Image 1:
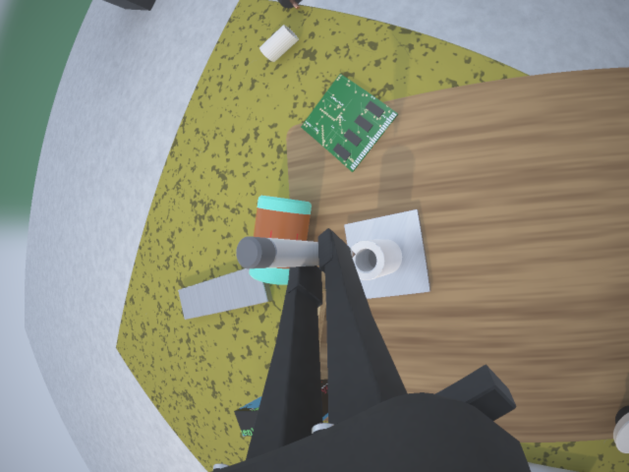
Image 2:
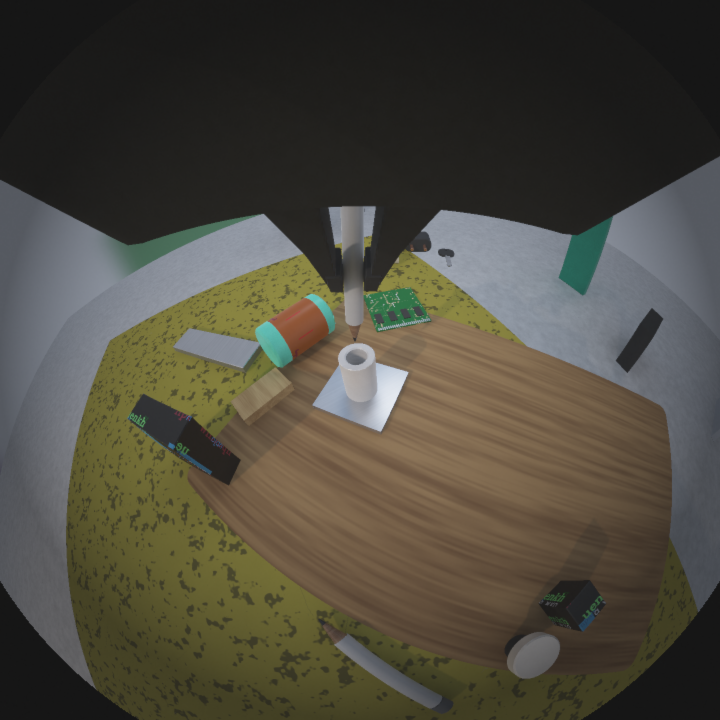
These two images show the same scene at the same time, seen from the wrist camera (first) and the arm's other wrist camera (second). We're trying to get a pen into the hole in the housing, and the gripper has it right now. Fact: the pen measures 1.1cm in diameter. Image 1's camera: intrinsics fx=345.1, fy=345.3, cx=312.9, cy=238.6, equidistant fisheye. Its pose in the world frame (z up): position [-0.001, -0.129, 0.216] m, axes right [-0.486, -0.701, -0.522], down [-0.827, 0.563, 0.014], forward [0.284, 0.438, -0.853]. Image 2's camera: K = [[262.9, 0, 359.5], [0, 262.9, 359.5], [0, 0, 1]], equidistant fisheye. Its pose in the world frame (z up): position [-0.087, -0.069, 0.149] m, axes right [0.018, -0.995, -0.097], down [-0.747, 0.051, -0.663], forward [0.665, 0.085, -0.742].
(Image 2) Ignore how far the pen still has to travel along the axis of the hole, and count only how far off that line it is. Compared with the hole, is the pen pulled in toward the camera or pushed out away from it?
Pushed out

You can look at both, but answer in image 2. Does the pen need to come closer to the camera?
Yes.
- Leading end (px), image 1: (354, 254)
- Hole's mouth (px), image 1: (365, 260)
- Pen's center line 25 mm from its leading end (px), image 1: (338, 254)
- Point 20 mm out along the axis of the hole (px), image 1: (351, 262)
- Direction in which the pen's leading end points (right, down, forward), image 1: [0.46, 0.04, 0.89]
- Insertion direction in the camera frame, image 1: [0.52, -0.01, 0.85]
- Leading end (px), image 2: (354, 341)
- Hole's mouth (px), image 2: (356, 356)
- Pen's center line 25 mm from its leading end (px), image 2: (354, 310)
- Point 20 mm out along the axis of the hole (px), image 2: (352, 334)
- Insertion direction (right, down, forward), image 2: [0.10, 0.66, 0.74]
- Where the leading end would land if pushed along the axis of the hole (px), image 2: (356, 350)
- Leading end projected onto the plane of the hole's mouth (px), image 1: (360, 253)
